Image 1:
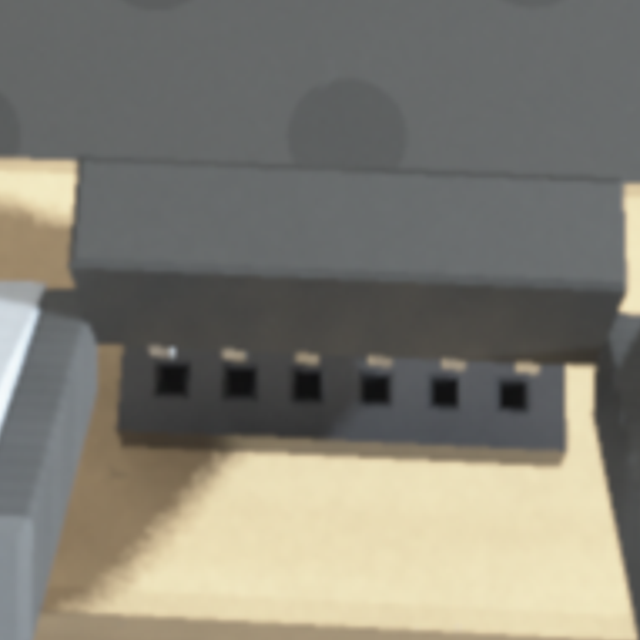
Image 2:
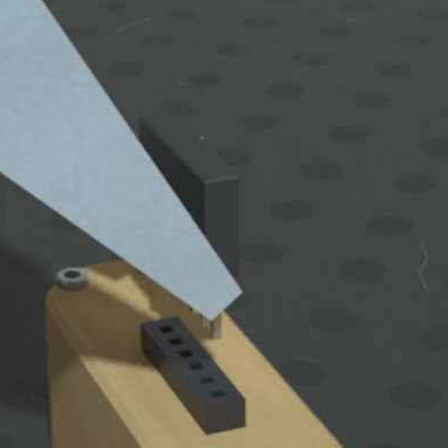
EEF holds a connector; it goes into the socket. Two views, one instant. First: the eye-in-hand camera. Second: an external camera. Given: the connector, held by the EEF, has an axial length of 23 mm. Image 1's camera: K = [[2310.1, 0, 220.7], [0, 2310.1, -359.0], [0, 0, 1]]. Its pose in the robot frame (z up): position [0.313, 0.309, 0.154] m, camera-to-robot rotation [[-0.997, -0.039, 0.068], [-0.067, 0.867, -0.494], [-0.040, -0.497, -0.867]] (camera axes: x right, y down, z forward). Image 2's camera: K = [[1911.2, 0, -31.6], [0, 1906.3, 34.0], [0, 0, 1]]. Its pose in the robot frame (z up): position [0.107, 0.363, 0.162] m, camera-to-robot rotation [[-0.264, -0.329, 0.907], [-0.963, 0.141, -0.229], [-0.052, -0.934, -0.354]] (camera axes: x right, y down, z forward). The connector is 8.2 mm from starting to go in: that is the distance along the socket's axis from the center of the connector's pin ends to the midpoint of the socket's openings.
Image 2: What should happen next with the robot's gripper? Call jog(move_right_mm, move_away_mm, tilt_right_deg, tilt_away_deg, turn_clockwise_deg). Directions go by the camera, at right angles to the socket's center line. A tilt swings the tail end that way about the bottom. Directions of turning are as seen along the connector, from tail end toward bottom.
jog(0.1, 0.1, 0, 0, 0)
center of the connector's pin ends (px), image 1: (343,353)
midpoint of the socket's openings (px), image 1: (342,386)
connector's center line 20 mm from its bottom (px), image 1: (346,240)
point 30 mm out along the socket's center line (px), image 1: (345,223)
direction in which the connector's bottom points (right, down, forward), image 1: [0.04, 0.50, 0.87]
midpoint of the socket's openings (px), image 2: (191,359)
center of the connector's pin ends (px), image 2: (189,305)
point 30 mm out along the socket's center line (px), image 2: (188,151)
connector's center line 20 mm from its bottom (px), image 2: (187,165)
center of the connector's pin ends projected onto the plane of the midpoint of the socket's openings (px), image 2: (190,360)
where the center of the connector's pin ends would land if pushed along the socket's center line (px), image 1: (342,389)
